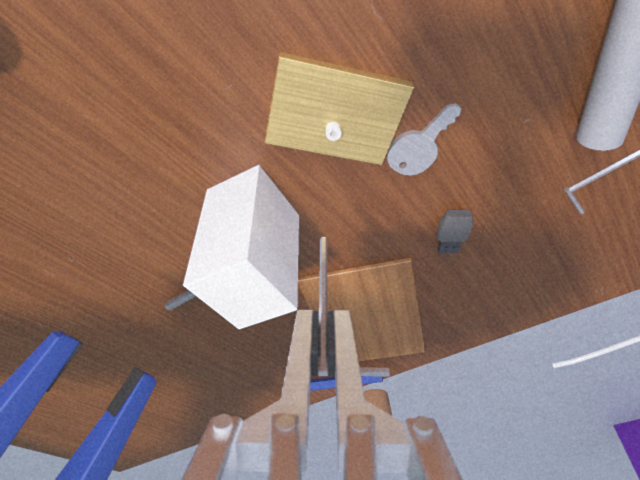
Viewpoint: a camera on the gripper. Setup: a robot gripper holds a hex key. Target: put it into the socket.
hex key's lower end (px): [323, 238]
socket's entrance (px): [333, 134]
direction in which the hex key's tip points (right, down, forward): [0.01, -0.71, 0.71]
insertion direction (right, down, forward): [-0.02, -0.72, 0.69]
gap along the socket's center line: 40 mm
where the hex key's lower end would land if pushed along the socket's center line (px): [321, 179]
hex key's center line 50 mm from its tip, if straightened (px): [327, 343]

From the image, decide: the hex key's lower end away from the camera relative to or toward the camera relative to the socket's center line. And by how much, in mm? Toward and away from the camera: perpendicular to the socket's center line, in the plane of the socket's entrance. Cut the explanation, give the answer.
away, 25 mm

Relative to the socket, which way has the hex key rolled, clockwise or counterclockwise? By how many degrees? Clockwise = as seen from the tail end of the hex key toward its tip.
Can't tell exactly from this view: somewhere between 4° clockwise and 36° counterclockwise. I'd look again from closer, or from another side.

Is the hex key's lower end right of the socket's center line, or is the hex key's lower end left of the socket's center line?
left

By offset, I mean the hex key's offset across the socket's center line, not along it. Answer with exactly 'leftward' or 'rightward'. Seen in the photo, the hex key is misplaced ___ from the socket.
leftward

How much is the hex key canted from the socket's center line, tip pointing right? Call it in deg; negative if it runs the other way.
2

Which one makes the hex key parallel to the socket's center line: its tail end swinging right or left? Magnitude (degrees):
right, 2°
